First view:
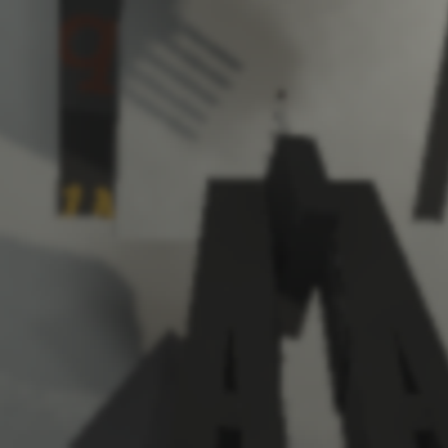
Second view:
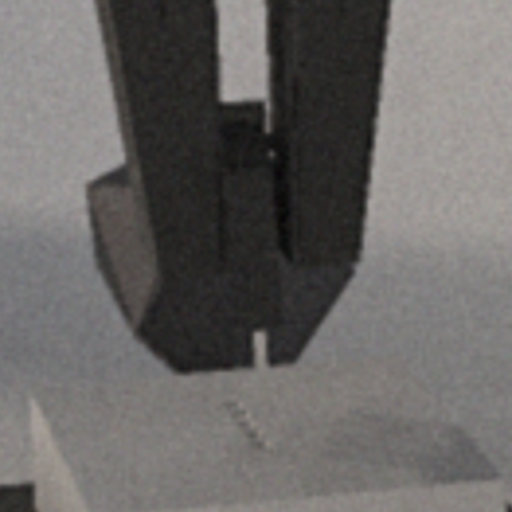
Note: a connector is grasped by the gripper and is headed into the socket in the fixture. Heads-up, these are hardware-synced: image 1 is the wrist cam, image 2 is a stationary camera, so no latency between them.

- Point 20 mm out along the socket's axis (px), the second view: [235, 160]
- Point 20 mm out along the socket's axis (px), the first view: [293, 285]
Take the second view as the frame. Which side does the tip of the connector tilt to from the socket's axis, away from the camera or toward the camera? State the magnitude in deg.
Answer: Away, 9.1°
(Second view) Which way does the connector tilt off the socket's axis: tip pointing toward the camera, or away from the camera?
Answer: Away
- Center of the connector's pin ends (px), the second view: [262, 376]
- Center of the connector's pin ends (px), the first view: [266, 155]
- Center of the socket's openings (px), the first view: [275, 136]
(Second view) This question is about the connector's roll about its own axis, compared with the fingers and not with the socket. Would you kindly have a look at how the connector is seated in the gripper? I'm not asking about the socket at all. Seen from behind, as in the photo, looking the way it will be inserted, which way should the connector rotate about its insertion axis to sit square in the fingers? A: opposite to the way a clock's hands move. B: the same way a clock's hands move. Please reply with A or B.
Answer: A
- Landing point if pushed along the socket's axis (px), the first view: [263, 130]
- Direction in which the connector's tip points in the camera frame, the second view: [0.08, 0.95, 0.31]
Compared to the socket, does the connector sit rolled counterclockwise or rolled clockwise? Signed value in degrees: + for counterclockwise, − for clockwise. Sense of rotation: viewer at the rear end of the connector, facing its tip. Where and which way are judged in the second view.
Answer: -10.1
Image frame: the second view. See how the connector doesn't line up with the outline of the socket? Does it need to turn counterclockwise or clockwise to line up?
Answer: counterclockwise
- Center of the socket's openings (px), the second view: [246, 424]
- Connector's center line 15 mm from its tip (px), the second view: [248, 189]
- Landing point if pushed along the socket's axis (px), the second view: [264, 426]
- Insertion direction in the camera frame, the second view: [0.05, 0.99, 0.15]
